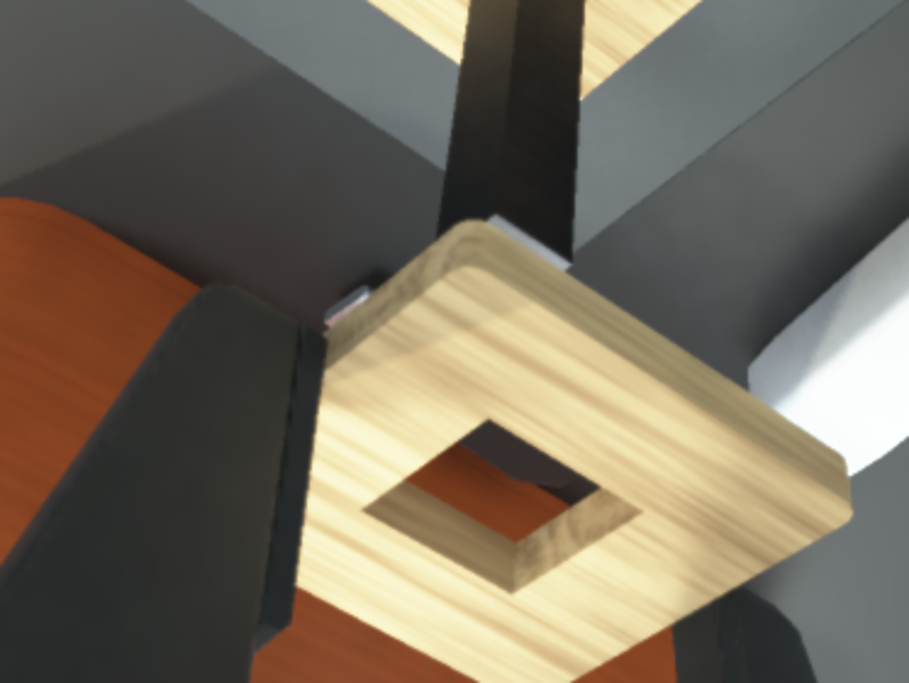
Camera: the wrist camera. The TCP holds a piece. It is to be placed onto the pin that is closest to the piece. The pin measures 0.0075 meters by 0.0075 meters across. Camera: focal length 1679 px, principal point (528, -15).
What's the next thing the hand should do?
It's lined up and straight, so guide it straight on.
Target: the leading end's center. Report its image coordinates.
(505, 459)
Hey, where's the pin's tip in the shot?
(501, 265)
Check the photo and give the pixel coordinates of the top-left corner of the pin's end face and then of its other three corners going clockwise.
(431, 265), (495, 214), (572, 264), (507, 313)
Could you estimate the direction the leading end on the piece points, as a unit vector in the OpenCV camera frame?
[0.06, -0.60, 0.80]
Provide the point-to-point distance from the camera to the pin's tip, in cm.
12.9 cm
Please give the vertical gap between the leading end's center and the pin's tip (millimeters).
18 mm
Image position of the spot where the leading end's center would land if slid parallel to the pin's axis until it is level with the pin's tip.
(521, 262)
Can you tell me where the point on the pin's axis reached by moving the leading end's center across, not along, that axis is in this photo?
(482, 461)
